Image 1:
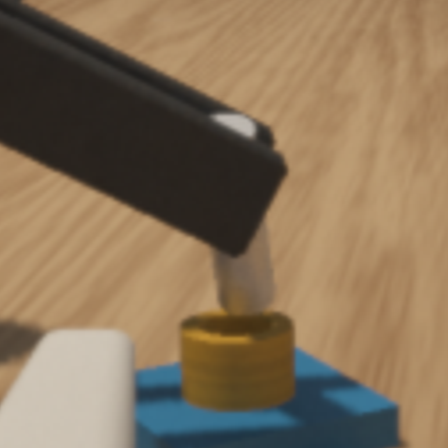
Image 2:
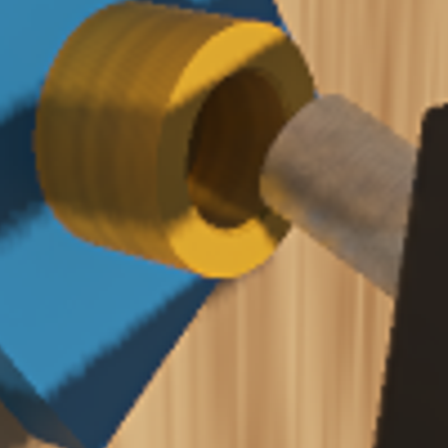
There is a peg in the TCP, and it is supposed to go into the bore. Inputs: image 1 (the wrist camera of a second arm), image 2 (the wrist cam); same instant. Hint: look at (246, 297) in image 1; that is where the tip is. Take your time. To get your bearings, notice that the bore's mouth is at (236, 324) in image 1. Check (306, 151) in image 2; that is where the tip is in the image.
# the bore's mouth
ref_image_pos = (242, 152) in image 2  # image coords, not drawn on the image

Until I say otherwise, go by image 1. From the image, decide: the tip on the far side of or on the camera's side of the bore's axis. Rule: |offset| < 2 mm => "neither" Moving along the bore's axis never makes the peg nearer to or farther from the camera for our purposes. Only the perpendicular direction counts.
neither
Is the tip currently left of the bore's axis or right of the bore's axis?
right
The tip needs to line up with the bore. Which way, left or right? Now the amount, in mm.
left, 2.0 mm
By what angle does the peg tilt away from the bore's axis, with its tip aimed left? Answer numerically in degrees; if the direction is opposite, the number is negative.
-5.2
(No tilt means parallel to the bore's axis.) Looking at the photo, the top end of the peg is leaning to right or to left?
left
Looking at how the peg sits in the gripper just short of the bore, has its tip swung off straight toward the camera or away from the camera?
Its tip has swung 21.0° away from the camera.
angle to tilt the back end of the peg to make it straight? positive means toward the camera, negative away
-21.0°
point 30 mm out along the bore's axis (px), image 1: (231, 164)
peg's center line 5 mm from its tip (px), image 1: (243, 275)
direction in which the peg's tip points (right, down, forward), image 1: [0.08, 0.82, 0.56]
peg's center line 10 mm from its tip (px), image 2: (398, 217)
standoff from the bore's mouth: 5.1 mm
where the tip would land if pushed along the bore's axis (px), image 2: (257, 140)
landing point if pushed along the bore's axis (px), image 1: (247, 323)
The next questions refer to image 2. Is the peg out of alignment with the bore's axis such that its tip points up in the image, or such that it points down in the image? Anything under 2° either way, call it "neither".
up
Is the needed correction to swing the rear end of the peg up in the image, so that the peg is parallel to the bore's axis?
yes
